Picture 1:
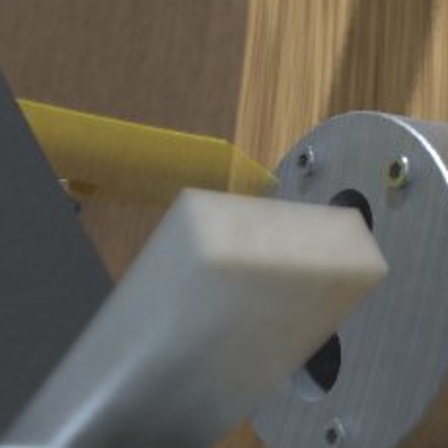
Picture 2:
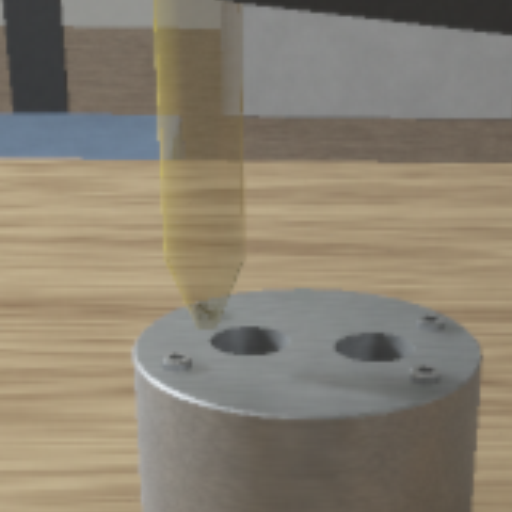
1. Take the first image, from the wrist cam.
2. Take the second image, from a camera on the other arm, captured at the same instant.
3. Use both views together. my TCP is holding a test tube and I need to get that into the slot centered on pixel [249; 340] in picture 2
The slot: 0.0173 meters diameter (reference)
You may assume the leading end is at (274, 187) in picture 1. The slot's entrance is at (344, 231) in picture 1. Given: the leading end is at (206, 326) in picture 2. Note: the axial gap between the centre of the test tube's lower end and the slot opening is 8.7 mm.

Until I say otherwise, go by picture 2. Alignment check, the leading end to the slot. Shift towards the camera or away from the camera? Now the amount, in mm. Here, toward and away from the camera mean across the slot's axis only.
Away, 14.2 mm
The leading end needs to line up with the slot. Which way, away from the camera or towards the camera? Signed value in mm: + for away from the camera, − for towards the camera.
14.2
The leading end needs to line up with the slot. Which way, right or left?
Right
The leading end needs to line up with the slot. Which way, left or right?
Right
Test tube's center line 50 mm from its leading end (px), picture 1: (50, 149)
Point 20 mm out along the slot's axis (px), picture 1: (262, 223)
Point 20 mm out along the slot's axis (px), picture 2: (248, 250)
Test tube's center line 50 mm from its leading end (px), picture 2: (199, 73)
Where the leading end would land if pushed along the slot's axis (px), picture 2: (208, 366)
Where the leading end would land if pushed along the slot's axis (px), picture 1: (306, 191)
